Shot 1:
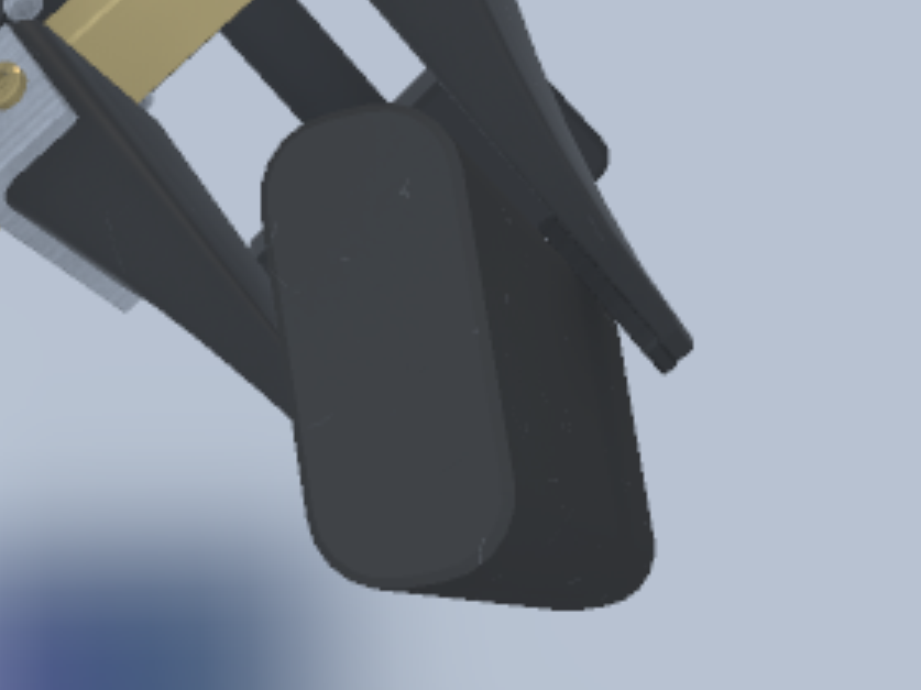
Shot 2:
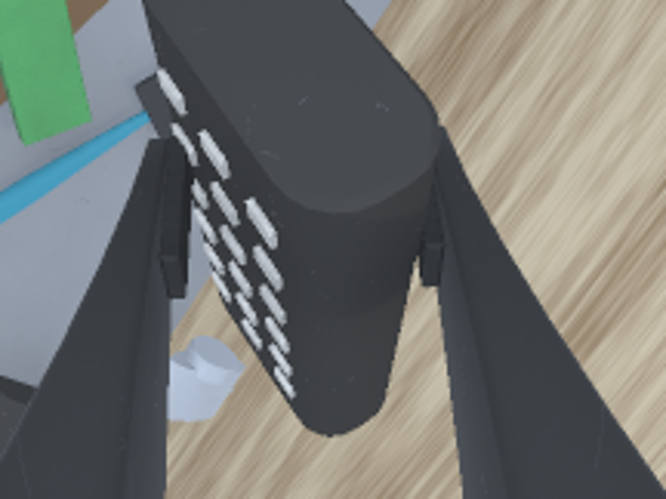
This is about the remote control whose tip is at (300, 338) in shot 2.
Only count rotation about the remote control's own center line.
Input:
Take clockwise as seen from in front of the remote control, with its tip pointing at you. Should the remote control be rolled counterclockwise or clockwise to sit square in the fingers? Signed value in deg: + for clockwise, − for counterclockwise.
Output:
-30.1

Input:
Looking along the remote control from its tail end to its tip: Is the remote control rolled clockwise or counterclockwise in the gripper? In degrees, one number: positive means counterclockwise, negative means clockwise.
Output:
30.1

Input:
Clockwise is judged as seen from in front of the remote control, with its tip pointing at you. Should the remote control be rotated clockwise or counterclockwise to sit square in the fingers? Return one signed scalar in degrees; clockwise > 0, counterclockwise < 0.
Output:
-30.1

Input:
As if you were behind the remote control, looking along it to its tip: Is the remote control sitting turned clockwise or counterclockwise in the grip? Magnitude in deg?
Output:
Counterclockwise, 30.1 deg
